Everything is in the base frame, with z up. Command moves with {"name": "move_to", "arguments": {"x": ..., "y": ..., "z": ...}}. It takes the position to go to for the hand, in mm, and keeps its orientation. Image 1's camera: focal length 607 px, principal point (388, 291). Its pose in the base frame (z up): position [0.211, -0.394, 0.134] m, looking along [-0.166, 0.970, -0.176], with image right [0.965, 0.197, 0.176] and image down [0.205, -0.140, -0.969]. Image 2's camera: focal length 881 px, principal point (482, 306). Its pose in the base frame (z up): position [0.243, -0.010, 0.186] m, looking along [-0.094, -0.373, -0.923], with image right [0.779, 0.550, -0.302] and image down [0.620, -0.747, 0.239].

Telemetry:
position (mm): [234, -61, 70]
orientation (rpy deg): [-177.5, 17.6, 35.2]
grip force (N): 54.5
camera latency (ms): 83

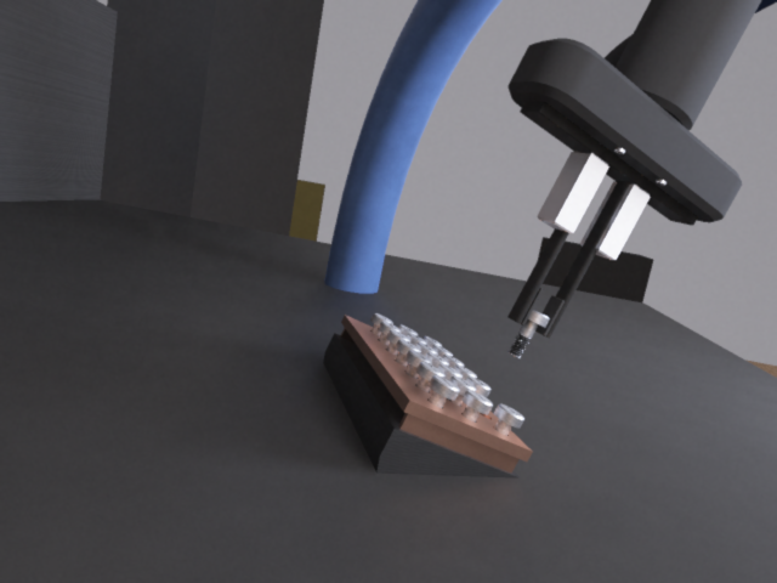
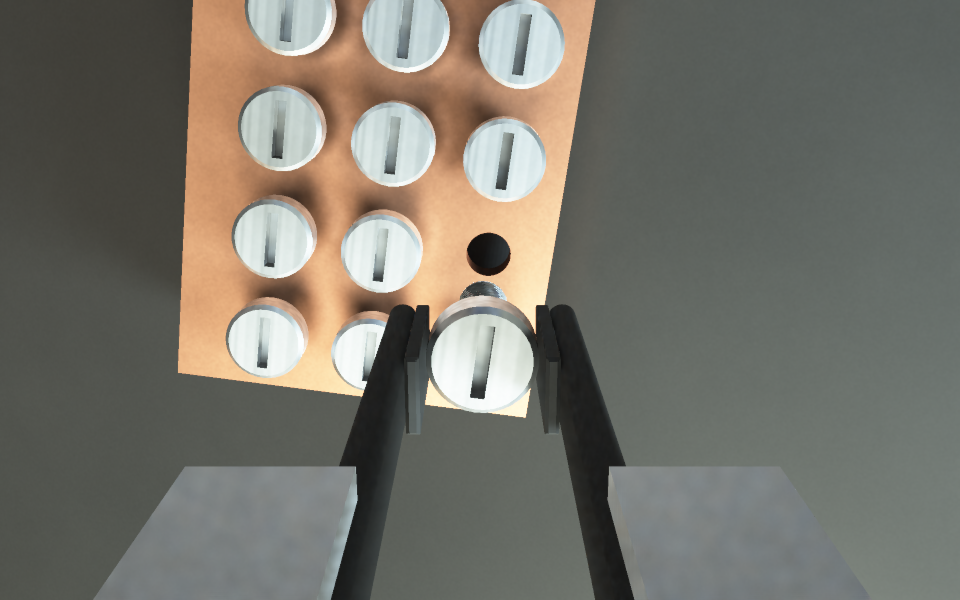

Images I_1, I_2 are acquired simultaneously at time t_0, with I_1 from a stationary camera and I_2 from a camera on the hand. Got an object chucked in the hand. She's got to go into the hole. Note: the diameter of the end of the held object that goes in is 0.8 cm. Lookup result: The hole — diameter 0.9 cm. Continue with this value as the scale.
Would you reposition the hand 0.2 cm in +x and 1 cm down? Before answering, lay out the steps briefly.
Now at [234, -61, 70]
Move by [2, 0, -10]
x: 234 + 2 = 236
y: -61 + 0 = -61
z: 70 - 10 = 60
Answer: {"name": "move_to", "arguments": {"x": 236, "y": -61, "z": 60}}
